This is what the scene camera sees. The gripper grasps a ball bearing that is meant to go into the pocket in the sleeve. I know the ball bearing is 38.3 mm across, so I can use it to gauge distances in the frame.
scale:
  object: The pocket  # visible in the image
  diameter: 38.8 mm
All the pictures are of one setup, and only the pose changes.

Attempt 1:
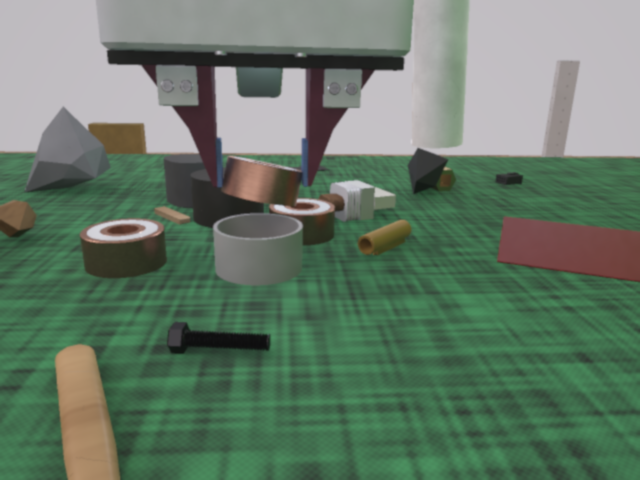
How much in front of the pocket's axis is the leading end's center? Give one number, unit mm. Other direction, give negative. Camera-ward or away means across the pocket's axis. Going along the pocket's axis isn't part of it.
-19.2
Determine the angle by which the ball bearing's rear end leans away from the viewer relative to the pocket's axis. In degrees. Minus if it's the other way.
8.0
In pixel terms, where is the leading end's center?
(259, 197)
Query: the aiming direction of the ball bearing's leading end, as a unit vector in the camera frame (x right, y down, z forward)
[-0.21, 0.97, 0.16]

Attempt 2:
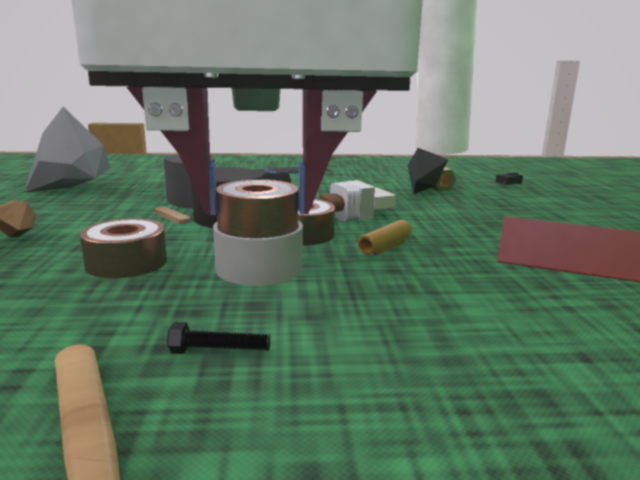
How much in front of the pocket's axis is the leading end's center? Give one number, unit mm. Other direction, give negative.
0.0
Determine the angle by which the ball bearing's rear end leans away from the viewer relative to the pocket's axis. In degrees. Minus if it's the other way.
0.0
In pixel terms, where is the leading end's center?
(258, 224)
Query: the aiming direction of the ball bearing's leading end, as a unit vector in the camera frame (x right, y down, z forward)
[-0.02, 0.95, 0.32]

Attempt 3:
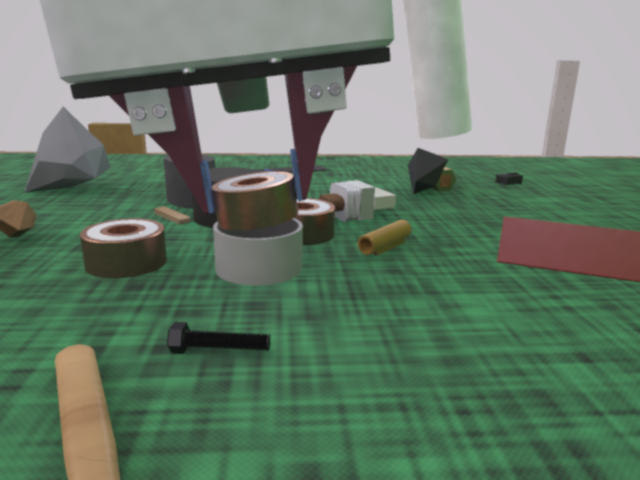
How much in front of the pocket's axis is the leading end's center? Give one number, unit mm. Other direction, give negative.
0.1
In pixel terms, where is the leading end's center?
(258, 217)
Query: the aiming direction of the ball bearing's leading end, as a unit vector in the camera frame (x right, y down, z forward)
[0.12, 0.94, 0.32]

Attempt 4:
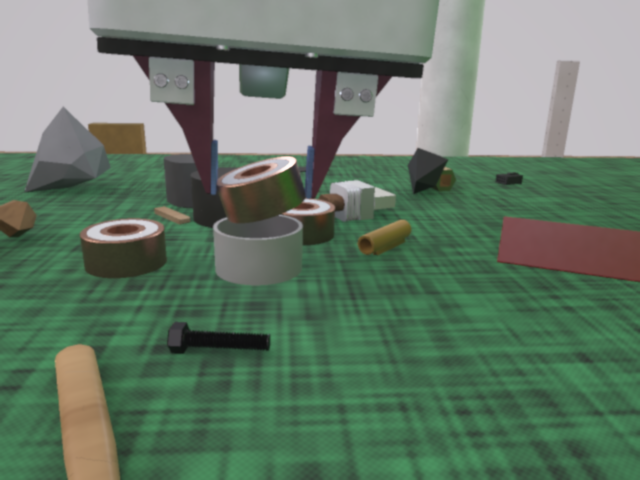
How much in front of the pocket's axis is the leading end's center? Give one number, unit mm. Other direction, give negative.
1.5
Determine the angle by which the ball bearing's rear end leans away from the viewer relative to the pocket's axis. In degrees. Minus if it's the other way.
-2.0
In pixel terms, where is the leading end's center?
(266, 206)
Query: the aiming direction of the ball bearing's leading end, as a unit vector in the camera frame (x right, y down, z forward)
[0.25, 0.89, 0.37]

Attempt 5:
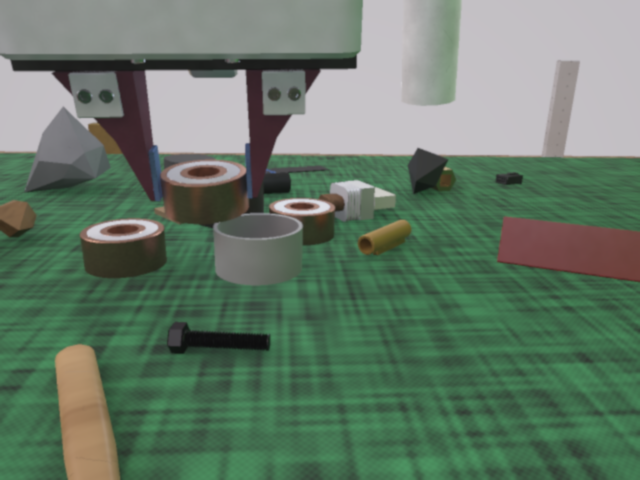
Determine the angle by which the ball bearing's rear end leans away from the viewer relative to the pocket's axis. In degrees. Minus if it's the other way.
-6.8
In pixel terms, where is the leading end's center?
(207, 207)
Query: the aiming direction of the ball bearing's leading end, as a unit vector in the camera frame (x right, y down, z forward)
[-0.01, 0.90, 0.43]

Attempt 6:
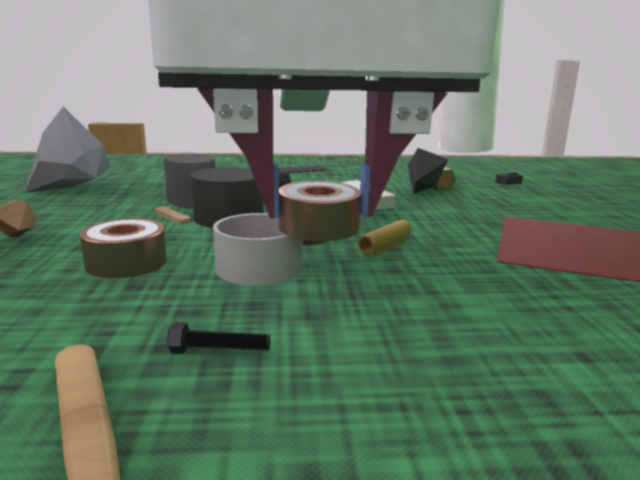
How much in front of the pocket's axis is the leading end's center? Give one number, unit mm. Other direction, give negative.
4.7
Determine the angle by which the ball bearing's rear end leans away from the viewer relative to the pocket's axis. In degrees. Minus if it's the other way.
-1.9
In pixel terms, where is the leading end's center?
(319, 226)
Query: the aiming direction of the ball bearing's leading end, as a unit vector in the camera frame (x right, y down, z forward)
[-0.02, 0.94, 0.35]

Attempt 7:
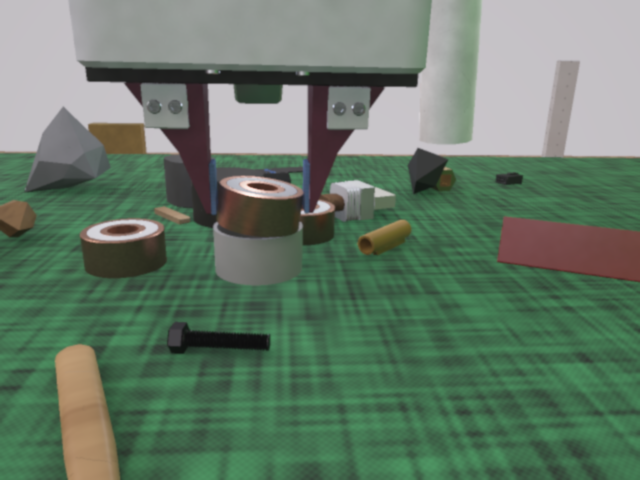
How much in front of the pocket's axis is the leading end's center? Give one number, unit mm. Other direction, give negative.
4.9
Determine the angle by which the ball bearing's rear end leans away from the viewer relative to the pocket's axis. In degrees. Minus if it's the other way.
-1.0
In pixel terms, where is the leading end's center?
(258, 223)
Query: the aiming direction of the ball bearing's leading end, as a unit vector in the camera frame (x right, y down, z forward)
[-0.15, 0.94, 0.32]

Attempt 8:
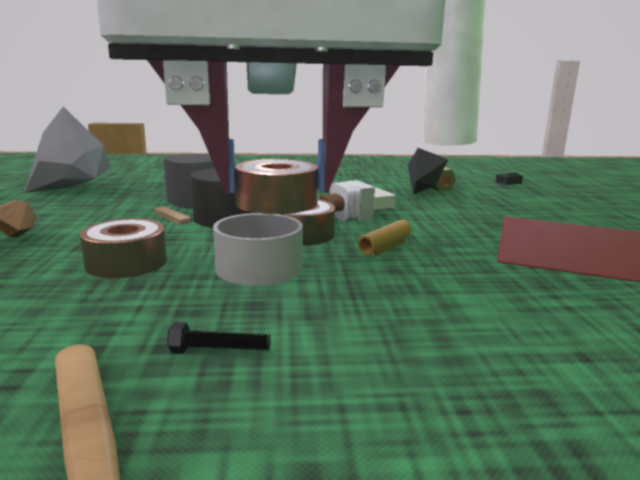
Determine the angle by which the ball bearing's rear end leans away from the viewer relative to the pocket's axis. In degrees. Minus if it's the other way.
0.0
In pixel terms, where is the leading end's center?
(277, 203)
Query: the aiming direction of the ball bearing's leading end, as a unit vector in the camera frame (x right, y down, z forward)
[-0.02, 0.95, 0.32]
